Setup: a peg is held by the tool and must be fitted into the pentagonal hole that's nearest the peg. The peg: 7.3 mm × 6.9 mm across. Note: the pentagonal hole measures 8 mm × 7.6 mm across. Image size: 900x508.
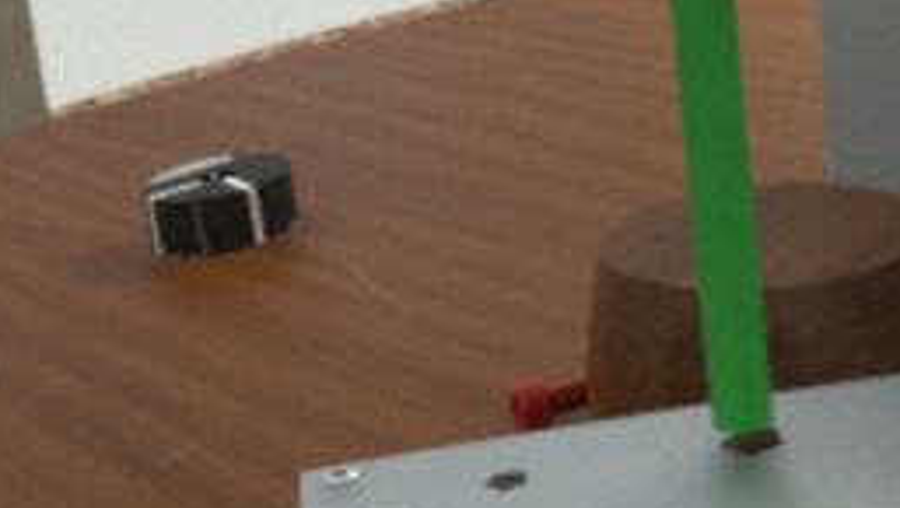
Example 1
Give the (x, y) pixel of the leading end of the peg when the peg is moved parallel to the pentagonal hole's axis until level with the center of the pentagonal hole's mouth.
(744, 439)

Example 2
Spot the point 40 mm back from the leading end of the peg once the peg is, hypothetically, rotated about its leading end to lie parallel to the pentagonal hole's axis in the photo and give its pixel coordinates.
(718, 104)

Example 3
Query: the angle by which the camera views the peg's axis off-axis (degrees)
70°

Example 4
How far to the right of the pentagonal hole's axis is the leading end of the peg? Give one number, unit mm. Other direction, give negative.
-1

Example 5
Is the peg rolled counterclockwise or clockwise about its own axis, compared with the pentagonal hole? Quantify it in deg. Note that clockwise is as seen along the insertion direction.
Unclear from this view: somewhere between 15° clockwise and 12° counterclockwise. I'd look again from closer, or from another side.

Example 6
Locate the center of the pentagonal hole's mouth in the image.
(753, 440)

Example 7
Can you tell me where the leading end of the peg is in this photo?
(743, 424)

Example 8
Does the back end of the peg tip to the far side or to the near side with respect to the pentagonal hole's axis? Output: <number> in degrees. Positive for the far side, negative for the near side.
5

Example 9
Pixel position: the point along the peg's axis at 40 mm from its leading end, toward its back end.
(712, 99)

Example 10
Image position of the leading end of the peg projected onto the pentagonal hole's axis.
(752, 424)
